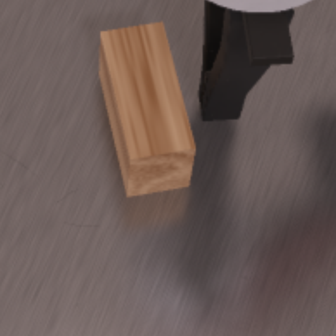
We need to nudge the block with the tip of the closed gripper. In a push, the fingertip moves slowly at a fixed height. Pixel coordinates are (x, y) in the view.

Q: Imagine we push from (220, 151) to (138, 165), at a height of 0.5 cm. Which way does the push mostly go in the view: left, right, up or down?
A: left

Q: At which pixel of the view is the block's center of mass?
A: (144, 109)

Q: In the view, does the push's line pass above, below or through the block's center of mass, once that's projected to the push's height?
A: Below it

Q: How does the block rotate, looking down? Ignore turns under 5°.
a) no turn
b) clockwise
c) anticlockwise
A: b
